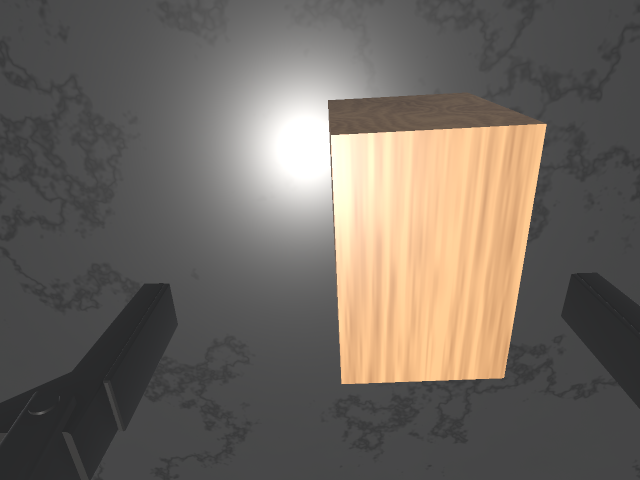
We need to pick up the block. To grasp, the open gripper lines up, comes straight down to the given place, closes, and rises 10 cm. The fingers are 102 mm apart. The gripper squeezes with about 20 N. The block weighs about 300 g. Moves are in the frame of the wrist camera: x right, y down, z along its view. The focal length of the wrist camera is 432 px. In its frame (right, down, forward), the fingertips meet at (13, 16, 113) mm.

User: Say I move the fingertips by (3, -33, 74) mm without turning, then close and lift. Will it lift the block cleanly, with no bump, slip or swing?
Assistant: No

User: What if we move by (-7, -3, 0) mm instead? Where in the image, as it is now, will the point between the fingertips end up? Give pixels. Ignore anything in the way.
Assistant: (342, 288)

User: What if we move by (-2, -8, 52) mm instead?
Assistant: (346, 258)
